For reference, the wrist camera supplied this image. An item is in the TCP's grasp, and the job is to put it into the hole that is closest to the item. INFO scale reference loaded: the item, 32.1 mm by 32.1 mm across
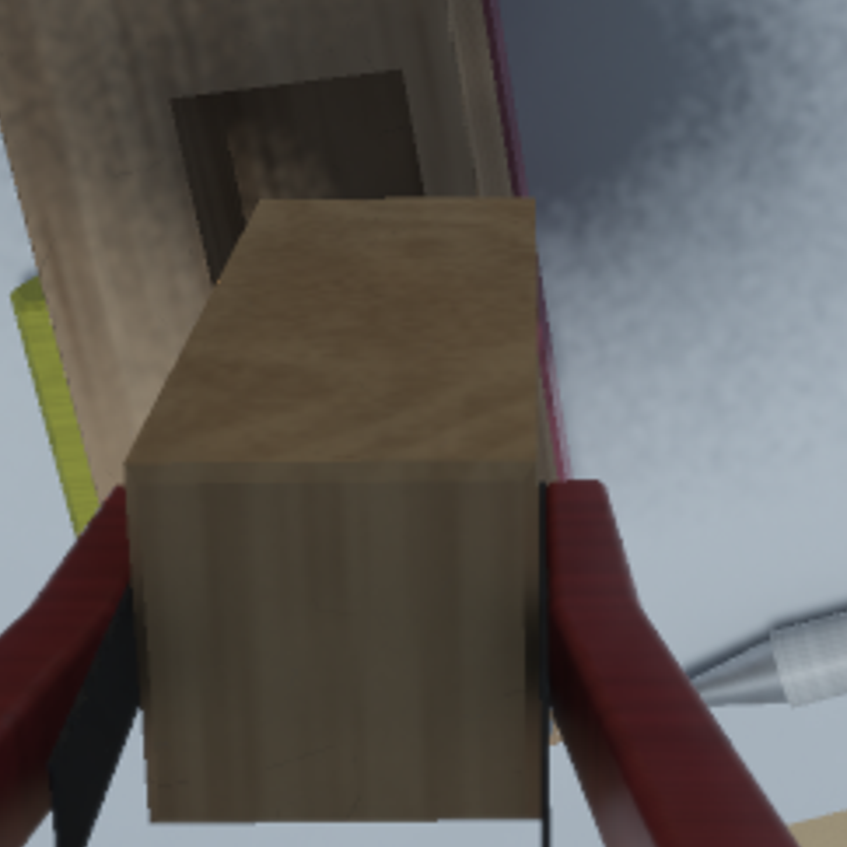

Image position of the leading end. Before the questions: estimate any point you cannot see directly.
(402, 324)
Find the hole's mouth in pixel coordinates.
(307, 192)
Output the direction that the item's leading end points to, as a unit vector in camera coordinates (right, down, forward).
[0.00, -0.24, 0.97]
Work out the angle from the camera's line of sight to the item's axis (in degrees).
22°
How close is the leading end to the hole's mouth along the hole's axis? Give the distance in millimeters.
36.2 mm
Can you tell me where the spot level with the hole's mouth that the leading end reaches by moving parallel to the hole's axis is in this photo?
(428, 204)
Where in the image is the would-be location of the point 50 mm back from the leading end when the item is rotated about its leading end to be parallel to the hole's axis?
(348, 575)
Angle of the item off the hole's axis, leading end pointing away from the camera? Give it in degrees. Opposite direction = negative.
6
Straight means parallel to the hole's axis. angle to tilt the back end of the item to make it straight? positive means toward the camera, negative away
-6°
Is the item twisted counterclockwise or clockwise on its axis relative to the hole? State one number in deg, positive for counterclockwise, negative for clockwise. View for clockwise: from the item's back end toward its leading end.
-8
